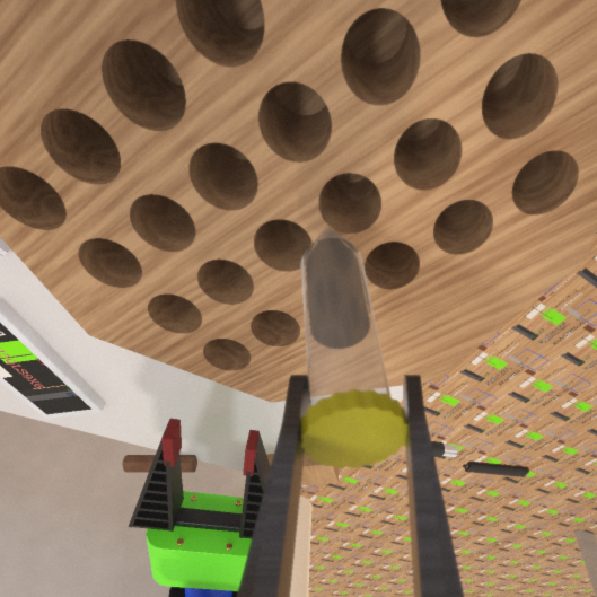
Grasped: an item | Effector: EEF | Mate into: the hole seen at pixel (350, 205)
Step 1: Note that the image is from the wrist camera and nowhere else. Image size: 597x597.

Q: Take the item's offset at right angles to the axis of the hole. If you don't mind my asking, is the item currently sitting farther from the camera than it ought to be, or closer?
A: farther
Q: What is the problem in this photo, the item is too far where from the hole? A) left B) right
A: A
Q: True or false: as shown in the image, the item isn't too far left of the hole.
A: False
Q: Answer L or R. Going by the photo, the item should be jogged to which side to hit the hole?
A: R
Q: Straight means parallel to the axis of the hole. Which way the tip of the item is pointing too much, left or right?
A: It points too much to the left.
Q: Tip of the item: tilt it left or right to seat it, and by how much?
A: Right by 5°
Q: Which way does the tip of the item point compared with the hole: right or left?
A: Left
